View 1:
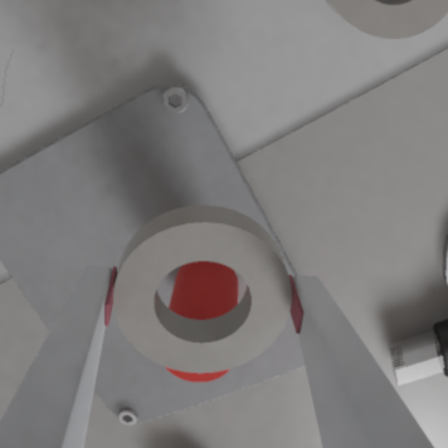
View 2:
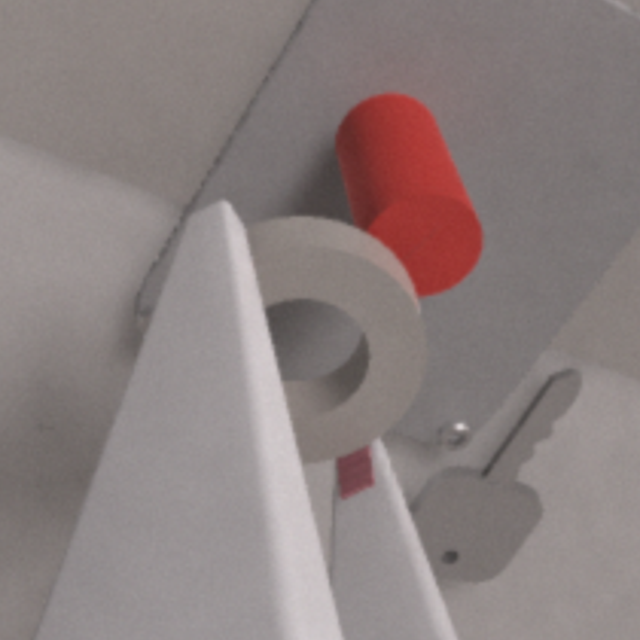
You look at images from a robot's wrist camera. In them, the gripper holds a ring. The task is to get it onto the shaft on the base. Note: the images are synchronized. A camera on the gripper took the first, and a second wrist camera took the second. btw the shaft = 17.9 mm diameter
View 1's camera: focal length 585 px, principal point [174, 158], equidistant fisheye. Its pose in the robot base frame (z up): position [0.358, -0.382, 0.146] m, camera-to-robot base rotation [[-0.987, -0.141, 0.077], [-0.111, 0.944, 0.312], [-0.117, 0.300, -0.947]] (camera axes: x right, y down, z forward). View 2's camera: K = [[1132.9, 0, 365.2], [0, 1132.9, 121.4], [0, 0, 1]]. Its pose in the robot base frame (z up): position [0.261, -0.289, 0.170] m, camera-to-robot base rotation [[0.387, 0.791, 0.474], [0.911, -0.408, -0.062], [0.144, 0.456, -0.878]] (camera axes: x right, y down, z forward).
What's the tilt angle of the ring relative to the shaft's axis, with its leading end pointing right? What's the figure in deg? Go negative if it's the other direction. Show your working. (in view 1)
Leading end at [201, 282]
10 mm back along its center line: [203, 307]
If it were straight, that would be at [197, 306]
The difference has a component of 5.2 px right
At about 5.11 px/mm, that's 5.2 / 5.11 = 1.0 mm
Its back end leans asin(1.0 / 10) = 6° that way, so its leading end points left
Final answer: -6
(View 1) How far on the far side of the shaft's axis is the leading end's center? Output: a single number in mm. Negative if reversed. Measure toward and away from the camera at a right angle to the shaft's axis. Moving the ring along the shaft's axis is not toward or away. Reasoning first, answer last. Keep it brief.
View 1: leading end at [201, 282], shaft at [197, 353]
View 2: leading end at [297, 325], shaft at [423, 246]
Let g be the gap along the axis, d the offset away from view 1's camera, and s the offset to the right in view 1
s ≈ -1.3 mm
In view 1 it looks -15.1 mm out along the axis: 0.6 g + 0.8 d + 0.01 s = -15.1
In view 2 it looks -21.0 mm across the axis (right is positive): 0.99 d - 0.11 s = -21.0
Solving: g = 3.3 mm, d = -21.4 mm
Final answer: -21.4
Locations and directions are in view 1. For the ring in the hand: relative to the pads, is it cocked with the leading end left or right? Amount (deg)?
0 deg
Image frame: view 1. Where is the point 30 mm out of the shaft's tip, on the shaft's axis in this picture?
[183, 443]
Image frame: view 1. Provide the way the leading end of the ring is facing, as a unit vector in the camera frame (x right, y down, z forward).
[0.02, -0.30, 0.95]
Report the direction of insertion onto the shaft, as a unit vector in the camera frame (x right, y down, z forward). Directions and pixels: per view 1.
[0.12, -0.30, 0.95]
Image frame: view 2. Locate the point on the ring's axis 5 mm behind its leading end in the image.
[298, 344]
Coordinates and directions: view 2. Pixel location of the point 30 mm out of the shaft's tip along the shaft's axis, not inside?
[469, 382]
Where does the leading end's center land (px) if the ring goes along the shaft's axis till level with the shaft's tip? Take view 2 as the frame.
[295, 312]
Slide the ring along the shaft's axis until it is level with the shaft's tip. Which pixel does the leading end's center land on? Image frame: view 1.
[202, 274]
